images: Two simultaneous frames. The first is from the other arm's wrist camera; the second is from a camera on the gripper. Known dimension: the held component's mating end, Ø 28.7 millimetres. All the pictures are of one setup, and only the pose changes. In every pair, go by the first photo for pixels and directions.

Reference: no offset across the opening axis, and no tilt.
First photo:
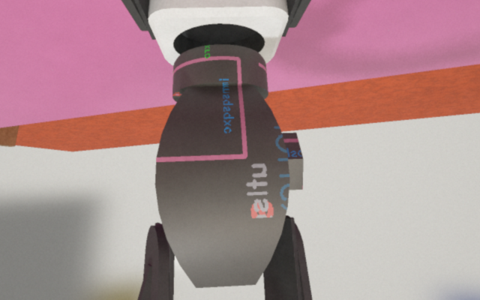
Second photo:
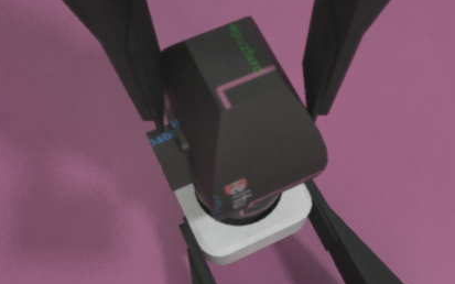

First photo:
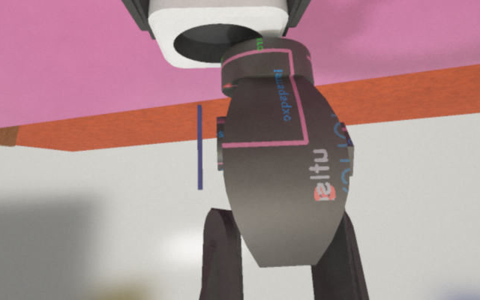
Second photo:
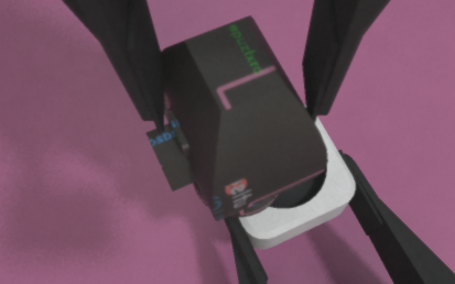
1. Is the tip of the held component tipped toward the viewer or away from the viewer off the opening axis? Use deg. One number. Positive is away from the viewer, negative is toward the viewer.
0
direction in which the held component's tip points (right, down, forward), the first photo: [-0.04, -0.94, 0.34]

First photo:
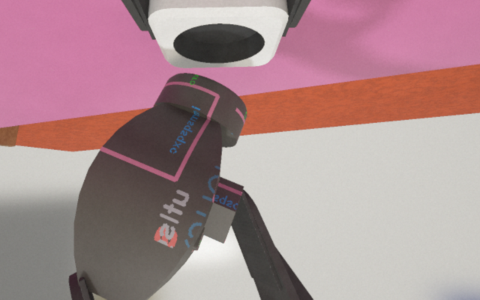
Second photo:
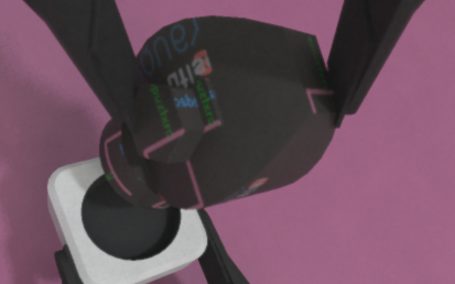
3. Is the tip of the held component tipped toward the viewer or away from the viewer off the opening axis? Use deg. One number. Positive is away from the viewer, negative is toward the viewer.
9
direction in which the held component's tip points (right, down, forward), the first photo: [0.36, -0.80, 0.47]

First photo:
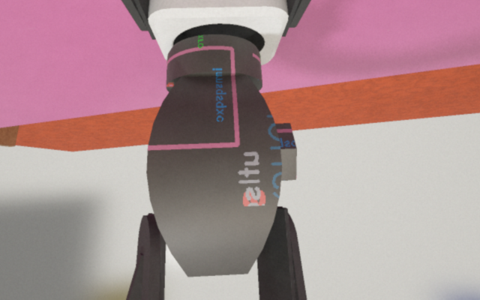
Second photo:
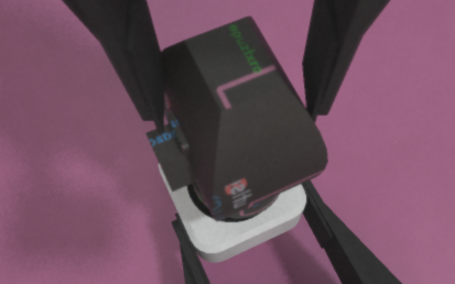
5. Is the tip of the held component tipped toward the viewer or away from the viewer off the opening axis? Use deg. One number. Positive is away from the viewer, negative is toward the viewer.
0
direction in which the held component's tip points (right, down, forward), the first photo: [-0.04, -0.94, 0.34]

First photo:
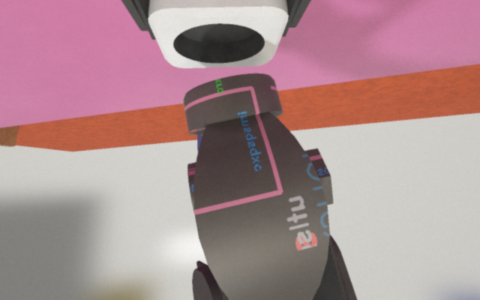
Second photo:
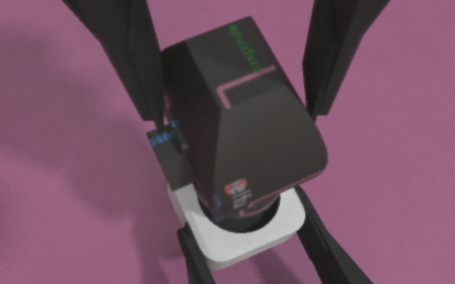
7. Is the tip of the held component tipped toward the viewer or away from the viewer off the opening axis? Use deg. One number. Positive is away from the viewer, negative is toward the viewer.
-4
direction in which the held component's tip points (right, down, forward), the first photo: [-0.21, -0.94, 0.27]
